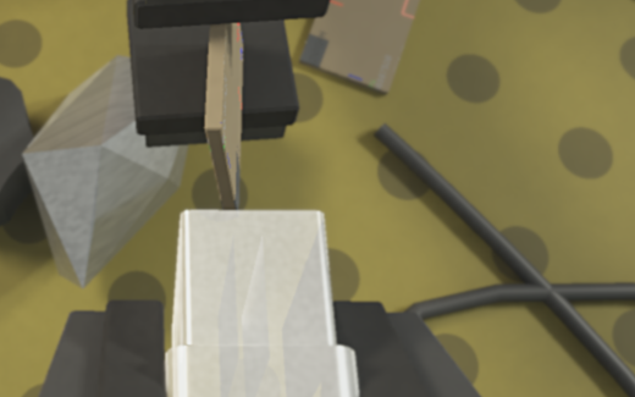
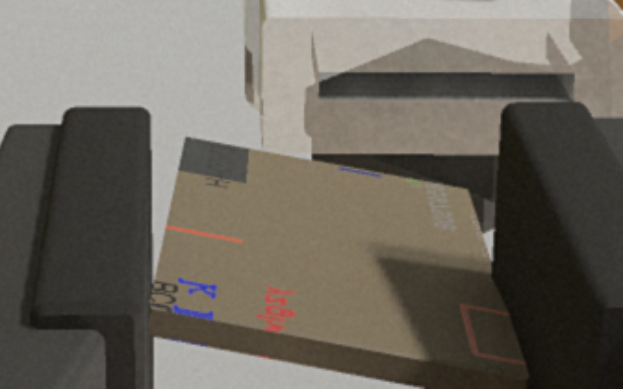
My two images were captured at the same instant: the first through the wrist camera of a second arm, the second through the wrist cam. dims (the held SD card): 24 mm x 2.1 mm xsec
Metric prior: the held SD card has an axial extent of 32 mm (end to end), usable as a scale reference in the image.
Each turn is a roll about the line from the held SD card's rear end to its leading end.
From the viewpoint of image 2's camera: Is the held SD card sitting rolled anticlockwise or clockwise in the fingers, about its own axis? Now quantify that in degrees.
Clockwise, 10 degrees
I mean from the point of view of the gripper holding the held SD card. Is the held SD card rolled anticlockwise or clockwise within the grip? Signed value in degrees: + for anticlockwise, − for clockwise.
-10
